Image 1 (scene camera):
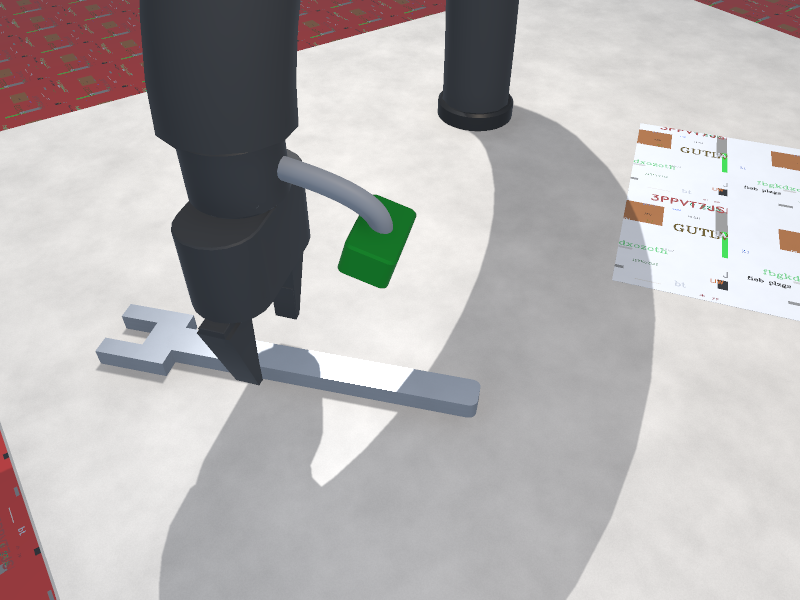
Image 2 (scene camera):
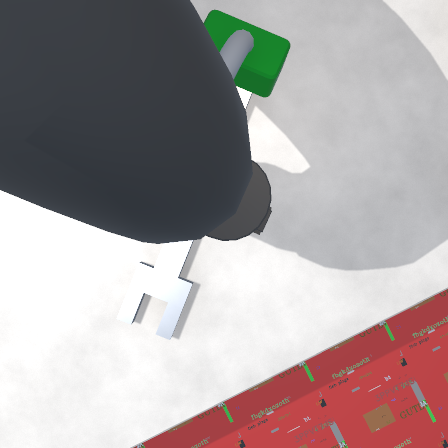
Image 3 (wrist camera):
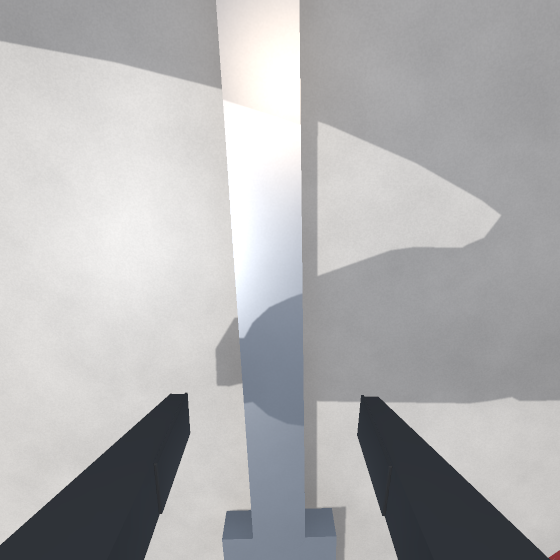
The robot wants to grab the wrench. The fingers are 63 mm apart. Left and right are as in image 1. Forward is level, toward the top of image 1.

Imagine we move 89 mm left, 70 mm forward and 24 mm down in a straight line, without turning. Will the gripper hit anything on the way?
Yes
